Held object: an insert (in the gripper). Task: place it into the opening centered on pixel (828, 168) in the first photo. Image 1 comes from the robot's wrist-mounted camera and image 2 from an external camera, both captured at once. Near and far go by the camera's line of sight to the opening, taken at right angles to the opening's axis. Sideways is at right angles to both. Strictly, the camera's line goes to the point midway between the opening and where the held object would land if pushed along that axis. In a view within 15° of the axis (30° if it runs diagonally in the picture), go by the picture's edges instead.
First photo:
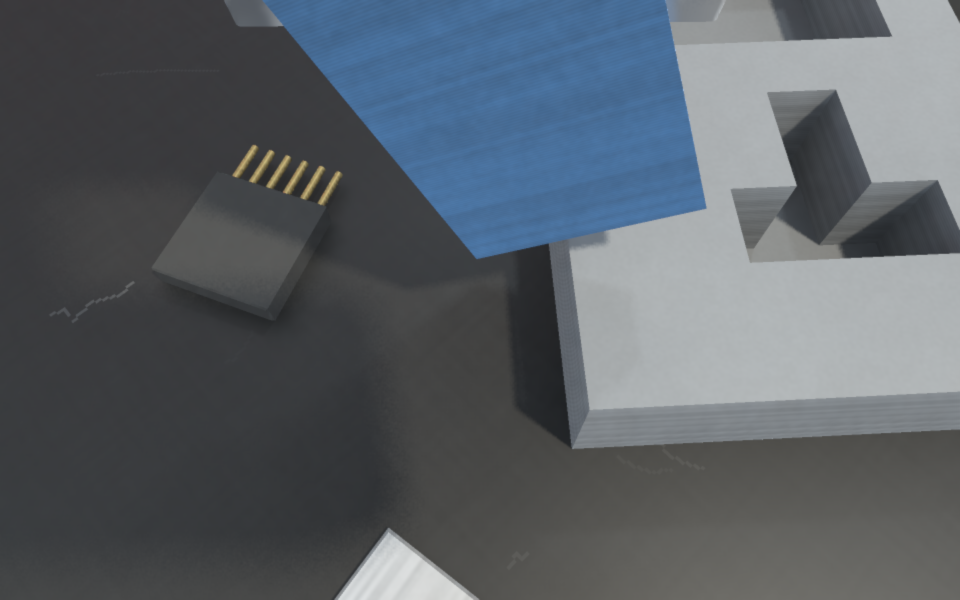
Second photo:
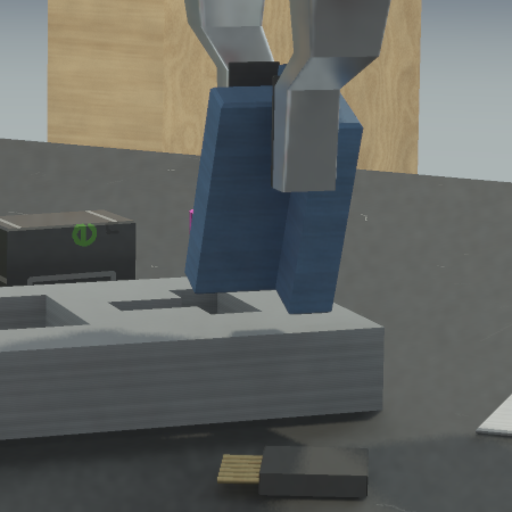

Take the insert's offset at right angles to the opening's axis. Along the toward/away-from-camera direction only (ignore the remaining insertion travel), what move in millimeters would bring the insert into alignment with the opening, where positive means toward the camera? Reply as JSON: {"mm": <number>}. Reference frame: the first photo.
{"mm": -23.8}
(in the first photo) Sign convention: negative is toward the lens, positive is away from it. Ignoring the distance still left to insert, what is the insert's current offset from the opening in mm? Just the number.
-23.8
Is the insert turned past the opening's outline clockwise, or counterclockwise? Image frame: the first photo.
clockwise
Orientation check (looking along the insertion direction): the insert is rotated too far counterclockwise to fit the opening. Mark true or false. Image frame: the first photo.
False
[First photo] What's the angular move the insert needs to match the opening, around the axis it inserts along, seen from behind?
2 degrees counterclockwise
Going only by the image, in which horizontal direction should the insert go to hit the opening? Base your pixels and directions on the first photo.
Rightward
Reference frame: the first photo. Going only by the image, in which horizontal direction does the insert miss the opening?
Leftward
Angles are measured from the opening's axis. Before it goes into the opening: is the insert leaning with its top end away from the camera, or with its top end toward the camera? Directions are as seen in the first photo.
toward
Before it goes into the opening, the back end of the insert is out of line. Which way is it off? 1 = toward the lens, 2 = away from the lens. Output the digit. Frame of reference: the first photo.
1
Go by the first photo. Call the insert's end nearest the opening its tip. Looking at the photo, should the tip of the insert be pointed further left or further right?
It should be pointed further left.
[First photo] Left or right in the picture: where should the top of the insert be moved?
Right
